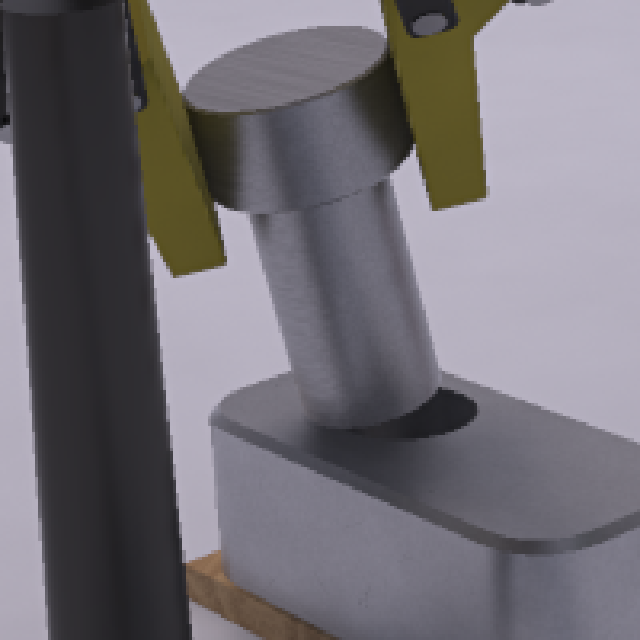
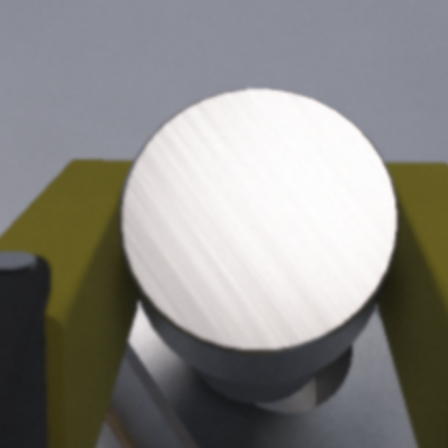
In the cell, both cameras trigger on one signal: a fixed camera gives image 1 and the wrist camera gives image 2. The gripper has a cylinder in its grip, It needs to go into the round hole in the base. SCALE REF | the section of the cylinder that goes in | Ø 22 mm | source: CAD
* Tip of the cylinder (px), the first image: [371, 390]
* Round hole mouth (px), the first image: [405, 412]
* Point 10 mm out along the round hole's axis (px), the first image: [402, 351]
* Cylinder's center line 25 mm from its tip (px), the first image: [332, 247]
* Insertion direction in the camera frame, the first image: [0.07, 0.95, 0.30]
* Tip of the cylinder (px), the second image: [258, 331]
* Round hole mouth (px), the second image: [284, 341]
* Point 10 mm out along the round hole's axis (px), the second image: [298, 320]
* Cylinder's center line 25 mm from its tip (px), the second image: [258, 286]
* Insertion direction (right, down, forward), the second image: [-0.20, 0.51, 0.84]
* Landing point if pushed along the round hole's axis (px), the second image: [253, 339]
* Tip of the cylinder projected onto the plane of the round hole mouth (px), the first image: [372, 414]

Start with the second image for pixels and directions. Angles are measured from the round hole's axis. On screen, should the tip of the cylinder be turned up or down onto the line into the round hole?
down

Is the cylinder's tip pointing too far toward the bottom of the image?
No

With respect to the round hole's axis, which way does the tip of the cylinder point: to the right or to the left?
Right

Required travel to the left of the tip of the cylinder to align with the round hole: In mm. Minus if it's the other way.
-5.1
